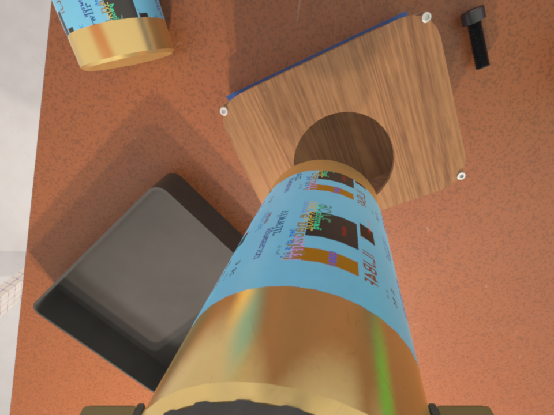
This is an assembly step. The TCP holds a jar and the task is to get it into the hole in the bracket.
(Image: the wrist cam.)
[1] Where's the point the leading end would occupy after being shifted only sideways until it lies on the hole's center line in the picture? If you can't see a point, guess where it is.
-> (353, 186)
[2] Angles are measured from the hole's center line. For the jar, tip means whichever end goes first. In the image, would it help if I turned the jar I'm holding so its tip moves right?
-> No
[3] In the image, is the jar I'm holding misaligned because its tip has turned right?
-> Yes
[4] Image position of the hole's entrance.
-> (343, 163)
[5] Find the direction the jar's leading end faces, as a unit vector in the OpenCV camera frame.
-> [0.18, -0.42, 0.89]
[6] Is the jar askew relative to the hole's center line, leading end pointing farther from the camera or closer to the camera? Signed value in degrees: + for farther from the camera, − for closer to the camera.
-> 2
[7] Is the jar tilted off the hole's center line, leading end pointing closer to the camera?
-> no
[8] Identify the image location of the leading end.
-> (321, 213)
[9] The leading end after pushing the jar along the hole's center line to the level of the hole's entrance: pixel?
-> (317, 186)
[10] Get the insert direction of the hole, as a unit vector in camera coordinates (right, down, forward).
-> [0.06, -0.42, 0.90]
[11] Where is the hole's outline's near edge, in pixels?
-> (331, 114)
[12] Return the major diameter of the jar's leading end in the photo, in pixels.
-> 106
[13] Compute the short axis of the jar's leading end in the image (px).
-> 94
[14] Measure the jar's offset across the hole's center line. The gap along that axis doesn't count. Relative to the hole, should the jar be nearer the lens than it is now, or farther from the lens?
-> Nearer
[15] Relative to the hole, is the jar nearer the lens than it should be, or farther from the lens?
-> Farther
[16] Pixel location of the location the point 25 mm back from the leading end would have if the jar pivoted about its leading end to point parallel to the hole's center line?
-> (324, 233)
